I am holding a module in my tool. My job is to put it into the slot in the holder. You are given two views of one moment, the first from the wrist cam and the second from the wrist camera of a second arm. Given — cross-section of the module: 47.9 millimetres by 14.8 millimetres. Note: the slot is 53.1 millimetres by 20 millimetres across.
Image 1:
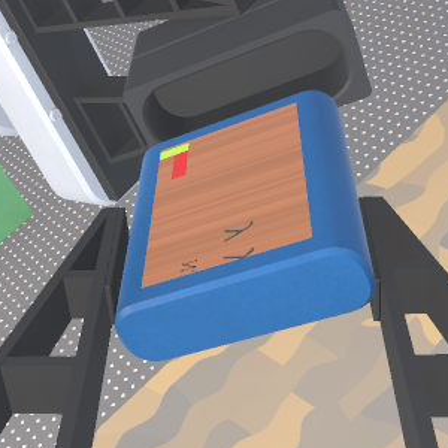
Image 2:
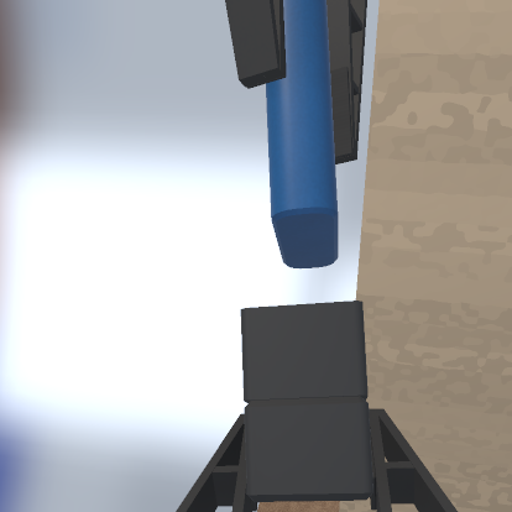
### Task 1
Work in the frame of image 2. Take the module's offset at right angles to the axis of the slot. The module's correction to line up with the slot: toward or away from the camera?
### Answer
Away
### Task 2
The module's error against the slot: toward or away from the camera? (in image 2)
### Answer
Toward
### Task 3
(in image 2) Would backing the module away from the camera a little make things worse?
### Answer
No
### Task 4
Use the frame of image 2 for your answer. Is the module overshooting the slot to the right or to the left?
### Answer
right
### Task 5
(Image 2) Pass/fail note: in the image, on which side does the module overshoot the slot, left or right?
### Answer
Right
